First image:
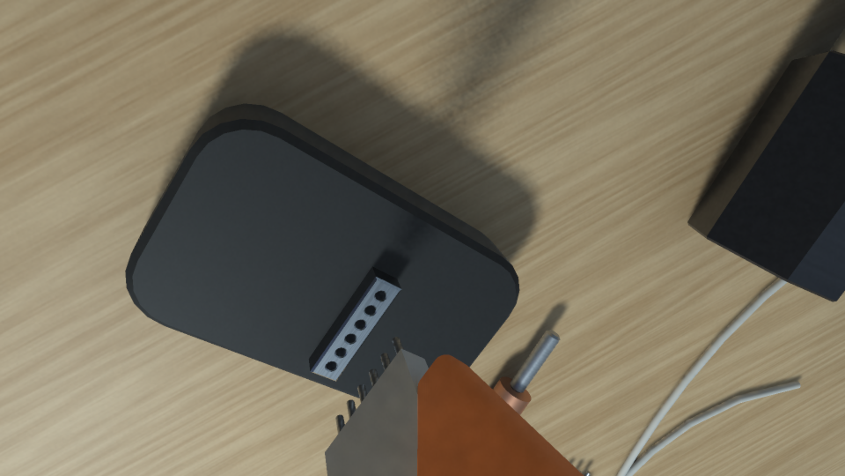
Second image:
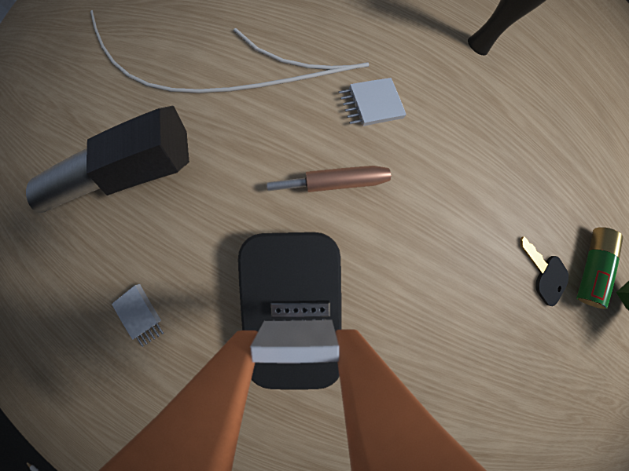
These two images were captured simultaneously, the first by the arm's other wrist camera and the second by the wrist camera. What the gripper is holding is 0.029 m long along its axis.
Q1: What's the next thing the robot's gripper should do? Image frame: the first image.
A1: It's lined up and straight, so push it straight in.
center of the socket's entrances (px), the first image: [355, 332]
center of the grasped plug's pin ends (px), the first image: [367, 379]
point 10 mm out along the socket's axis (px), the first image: [363, 364]
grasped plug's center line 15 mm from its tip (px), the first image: [383, 447]
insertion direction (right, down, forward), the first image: [-0.25, -0.41, 0.88]
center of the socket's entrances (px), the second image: [300, 310]
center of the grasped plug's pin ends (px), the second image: [298, 321]
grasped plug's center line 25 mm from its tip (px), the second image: [295, 349]
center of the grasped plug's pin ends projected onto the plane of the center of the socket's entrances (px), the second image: [300, 310]
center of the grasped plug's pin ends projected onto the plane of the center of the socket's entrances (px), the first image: [355, 332]
